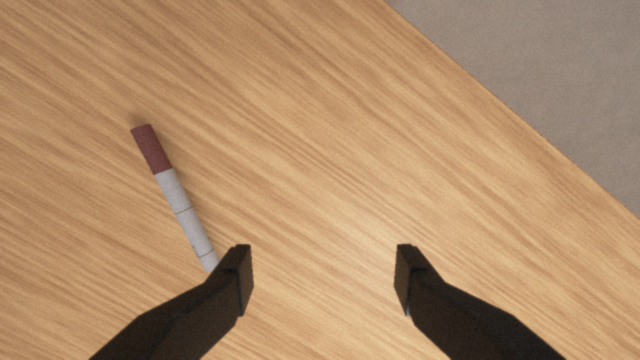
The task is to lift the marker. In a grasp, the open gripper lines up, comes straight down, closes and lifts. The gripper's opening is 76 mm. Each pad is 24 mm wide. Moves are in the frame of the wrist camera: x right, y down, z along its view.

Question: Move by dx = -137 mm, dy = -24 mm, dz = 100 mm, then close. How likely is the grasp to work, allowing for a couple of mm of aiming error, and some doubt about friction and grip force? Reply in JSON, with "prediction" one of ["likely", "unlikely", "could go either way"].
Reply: {"prediction": "likely"}

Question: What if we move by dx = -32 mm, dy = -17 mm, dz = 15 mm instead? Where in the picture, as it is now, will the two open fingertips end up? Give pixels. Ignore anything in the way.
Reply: [205, 228] and [334, 228]

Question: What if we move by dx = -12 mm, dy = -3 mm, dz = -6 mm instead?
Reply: [226, 263] and [374, 263]

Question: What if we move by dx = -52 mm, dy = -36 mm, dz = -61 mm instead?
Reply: [35, 211] and [281, 211]

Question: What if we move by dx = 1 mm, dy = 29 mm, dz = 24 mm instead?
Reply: [263, 300] and [385, 299]
